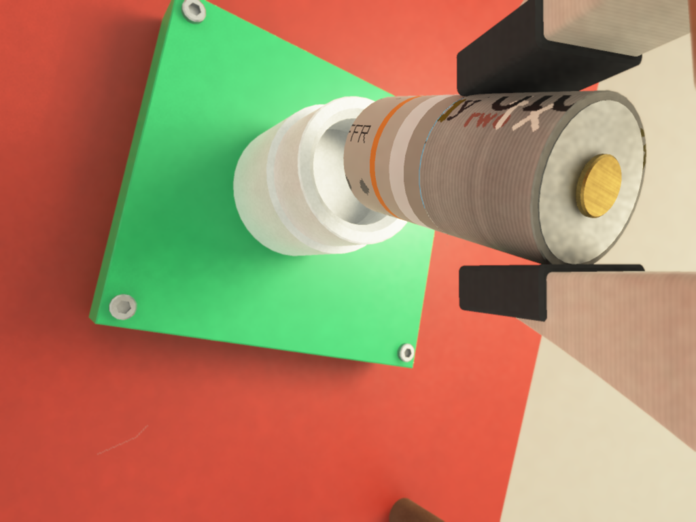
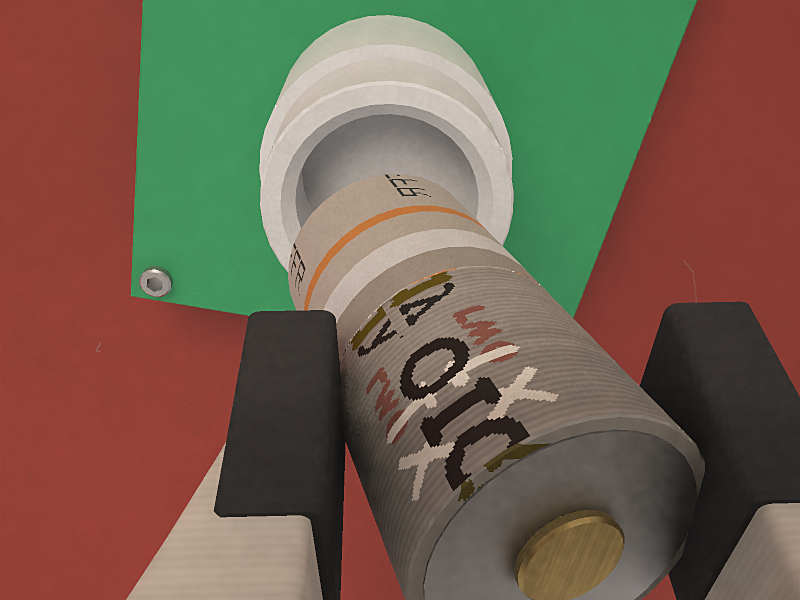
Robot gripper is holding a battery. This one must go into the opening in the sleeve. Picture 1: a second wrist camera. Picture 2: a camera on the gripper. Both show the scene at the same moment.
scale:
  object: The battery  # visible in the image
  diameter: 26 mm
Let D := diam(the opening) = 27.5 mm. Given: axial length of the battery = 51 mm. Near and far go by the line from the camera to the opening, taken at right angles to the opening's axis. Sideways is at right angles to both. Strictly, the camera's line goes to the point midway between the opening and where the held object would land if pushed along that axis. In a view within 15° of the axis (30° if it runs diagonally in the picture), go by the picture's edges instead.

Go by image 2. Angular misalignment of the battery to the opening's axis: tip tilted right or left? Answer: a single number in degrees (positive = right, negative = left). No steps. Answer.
-16.0

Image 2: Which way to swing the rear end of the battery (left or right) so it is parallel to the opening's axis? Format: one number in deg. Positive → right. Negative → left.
-16.0

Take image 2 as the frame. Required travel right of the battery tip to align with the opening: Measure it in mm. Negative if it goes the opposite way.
0.6

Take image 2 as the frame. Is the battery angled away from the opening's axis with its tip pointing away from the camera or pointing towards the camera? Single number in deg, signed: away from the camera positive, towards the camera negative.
-0.3

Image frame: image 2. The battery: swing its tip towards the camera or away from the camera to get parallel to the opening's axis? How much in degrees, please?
0.3 degrees away

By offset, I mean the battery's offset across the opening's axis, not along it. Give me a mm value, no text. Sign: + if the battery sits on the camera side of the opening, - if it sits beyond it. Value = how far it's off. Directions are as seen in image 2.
-2.0

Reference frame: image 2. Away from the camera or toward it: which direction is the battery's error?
Away from the camera.
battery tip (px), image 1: (391, 156)
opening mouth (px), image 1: (364, 170)
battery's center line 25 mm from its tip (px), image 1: (470, 167)
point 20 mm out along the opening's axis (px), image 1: (415, 154)
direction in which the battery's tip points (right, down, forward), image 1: [-0.50, -0.26, 0.82]
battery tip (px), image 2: (384, 265)
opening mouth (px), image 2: (387, 209)
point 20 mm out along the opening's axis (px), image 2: (389, 273)
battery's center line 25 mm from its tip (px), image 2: (451, 371)
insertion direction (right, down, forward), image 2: [-0.03, -0.50, 0.86]
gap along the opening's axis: 14.0 mm
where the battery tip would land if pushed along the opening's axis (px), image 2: (383, 222)
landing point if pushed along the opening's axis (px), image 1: (358, 167)
